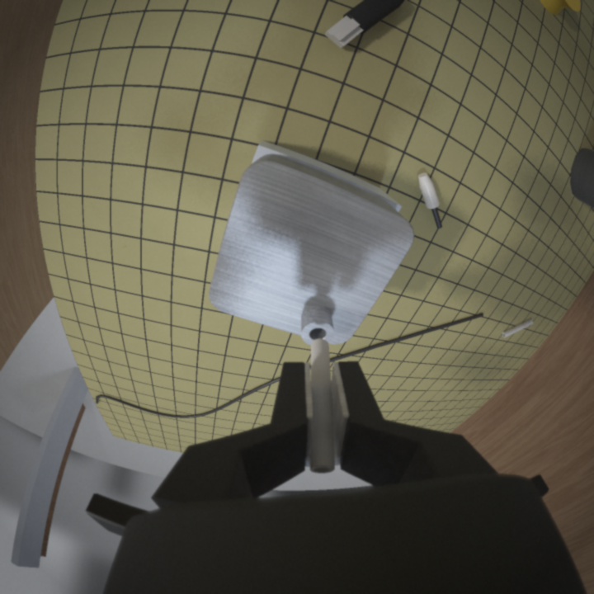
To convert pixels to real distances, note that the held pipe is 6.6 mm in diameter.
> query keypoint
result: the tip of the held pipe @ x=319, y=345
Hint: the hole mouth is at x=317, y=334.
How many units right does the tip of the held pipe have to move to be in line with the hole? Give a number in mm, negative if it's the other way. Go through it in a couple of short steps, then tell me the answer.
Leading end at x=319, y=345, hole at x=317, y=334
Gap along the axis ≈ 9.6 mm
Pushed straight in, it lands at x=318, y=327
Its miss has a component of 1.0 px right
Scale that way ≈ 2.51 px/mm
Offset = 1.0 / 2.51 = 0.4 mm
So: -0.4
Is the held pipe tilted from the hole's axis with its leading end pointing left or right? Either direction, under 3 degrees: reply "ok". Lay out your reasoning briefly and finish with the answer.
Leading end at x=319, y=345
30 mm back along its center line: x=321, y=416
If it were straight, that would be at x=325, y=416
The difference has a component of 4.1 px left
At about 3.42 px/mm, that's 4.1 / 3.42 = 1.2 mm
Its back end leans asin(1.2 / 30) = 2° that way, so its leading end points right
So: ok
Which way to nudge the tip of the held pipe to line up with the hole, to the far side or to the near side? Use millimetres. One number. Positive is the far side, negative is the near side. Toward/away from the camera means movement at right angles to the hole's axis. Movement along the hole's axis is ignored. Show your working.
Leading end at x=319, y=345, hole at x=317, y=334
Gap along the axis ≈ 9.6 mm
Pushed straight in, it lands at x=318, y=327
Its miss has a component of 6.5 px to the near side
Scale that way ≈ 1.85 px/mm
Offset = 6.5 / 1.85 = 3.5 mm
So: 3.5
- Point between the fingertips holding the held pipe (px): x=319, y=389
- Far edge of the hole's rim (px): x=318, y=340
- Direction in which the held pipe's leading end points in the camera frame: [0.04, -0.57, 0.82]
